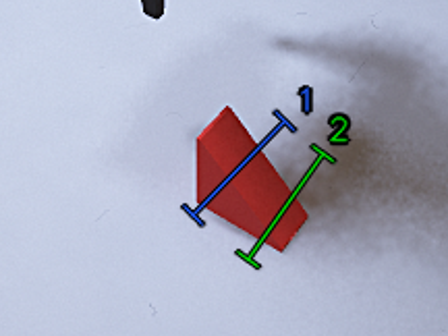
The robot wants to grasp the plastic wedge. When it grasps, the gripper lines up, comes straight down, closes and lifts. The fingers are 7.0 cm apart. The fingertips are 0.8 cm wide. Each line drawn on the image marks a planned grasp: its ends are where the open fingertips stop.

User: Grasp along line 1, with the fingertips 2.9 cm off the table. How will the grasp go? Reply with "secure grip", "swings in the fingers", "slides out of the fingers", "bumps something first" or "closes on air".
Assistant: secure grip
